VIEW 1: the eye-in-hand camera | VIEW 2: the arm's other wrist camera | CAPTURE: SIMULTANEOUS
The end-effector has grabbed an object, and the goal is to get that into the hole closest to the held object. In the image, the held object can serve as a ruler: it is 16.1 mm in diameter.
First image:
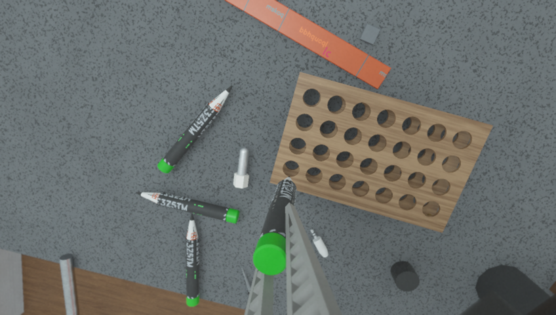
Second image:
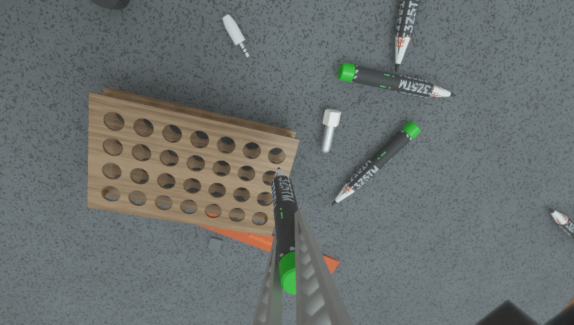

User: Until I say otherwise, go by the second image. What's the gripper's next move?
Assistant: It's lined up and straight, so guide it straight in.
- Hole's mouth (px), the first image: [291, 168]
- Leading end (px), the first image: [289, 177]
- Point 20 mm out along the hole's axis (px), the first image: [289, 174]
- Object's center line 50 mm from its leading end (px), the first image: [284, 197]
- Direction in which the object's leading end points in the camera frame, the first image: [0.10, -0.24, 0.96]
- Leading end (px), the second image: [278, 168]
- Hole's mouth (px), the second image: [276, 156]
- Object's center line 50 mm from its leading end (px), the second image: [283, 197]
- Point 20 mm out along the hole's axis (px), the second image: [278, 164]
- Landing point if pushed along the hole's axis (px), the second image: [276, 156]
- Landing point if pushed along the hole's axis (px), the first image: [291, 168]
